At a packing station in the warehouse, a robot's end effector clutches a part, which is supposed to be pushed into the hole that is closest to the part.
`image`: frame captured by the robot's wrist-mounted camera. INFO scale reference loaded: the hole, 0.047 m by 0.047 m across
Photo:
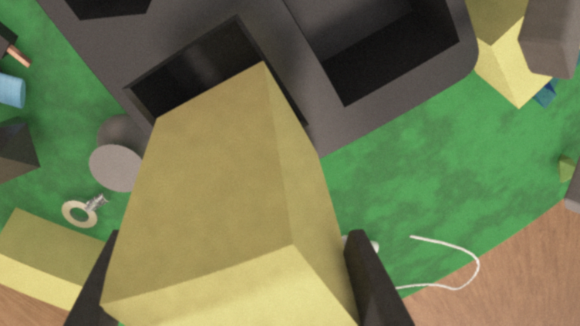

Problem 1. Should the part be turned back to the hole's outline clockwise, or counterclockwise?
counterclockwise
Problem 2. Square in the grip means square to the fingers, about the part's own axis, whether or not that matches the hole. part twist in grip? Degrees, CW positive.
-31°
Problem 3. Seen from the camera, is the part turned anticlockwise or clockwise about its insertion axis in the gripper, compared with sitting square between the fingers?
Anticlockwise
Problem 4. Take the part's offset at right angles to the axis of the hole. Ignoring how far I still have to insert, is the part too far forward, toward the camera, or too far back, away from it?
It's too far back.
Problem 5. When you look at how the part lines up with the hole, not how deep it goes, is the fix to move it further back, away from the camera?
No
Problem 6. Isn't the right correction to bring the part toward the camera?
Yes
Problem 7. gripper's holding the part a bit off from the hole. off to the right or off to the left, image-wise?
to the right
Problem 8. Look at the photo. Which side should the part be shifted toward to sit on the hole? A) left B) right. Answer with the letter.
A
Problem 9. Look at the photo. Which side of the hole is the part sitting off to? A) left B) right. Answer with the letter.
B
